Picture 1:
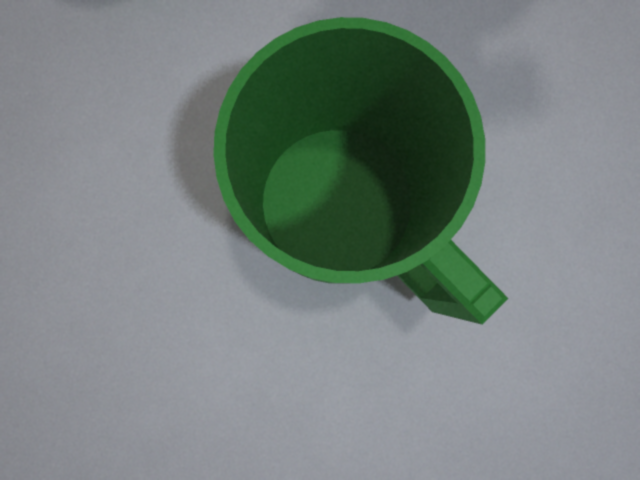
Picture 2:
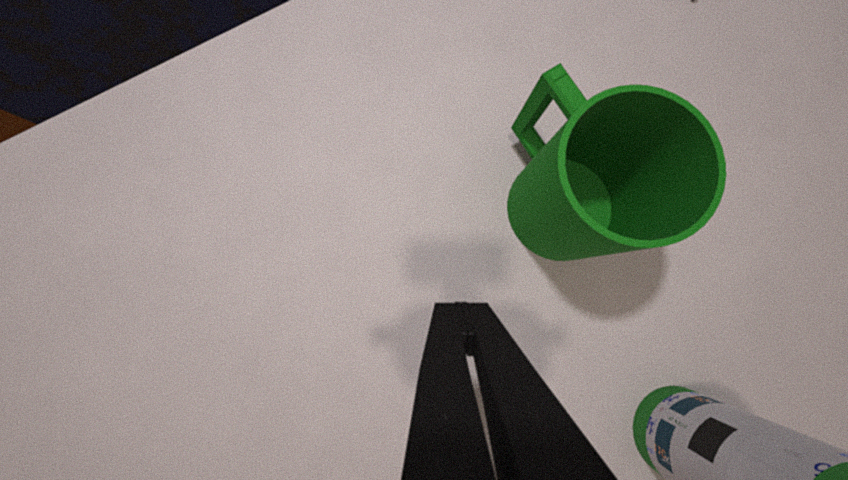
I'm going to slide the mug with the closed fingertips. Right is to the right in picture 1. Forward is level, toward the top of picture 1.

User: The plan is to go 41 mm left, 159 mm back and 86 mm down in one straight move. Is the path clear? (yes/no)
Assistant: no
